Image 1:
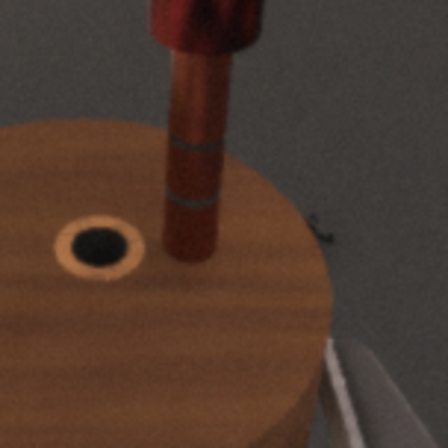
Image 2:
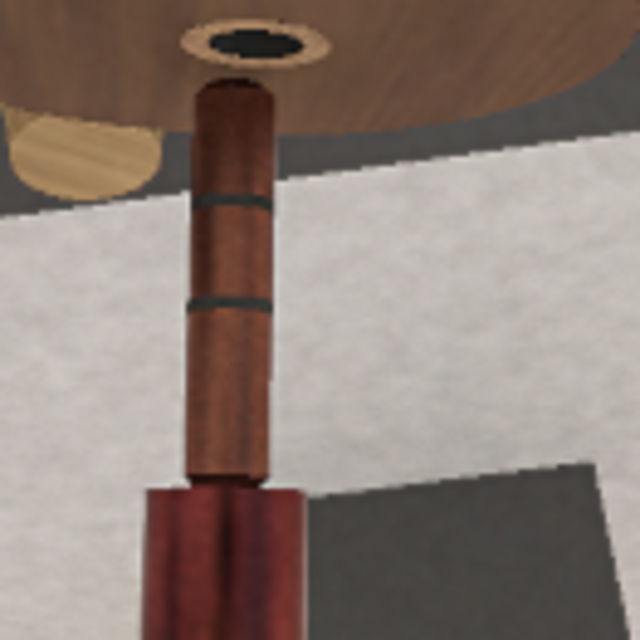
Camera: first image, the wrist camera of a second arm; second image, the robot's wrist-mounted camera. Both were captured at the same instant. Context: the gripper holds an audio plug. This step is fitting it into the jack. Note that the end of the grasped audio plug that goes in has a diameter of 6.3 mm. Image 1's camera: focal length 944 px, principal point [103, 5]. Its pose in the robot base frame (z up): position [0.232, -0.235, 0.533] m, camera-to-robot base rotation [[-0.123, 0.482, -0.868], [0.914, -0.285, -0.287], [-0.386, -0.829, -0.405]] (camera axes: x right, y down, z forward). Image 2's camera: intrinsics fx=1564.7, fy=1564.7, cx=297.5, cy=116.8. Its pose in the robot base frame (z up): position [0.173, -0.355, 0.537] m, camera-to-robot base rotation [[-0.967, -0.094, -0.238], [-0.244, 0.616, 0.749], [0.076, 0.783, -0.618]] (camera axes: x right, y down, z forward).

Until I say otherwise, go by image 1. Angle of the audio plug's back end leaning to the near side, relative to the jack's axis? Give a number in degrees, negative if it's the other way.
-1
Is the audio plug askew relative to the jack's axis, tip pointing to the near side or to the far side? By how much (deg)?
1° to the near side
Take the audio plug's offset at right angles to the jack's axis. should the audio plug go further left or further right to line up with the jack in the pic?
further left
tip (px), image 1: [188, 250]
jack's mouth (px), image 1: [99, 246]
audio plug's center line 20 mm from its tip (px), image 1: [198, 108]
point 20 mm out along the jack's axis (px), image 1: [102, 107]
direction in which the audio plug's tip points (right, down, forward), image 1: [-0.01, 0.88, 0.47]
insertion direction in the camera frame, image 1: [-0.02, 0.87, 0.49]
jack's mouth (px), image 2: [255, 44]
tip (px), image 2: [234, 86]
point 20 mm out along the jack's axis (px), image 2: [244, 330]
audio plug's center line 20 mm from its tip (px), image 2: [229, 349]
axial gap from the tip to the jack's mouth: 0.1 mm
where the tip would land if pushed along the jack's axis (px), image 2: [234, 84]
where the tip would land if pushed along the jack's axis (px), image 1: [188, 251]
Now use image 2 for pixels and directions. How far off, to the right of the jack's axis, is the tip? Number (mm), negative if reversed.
-1.4
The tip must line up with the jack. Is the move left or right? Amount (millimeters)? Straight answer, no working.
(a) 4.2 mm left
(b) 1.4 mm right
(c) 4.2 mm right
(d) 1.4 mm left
b
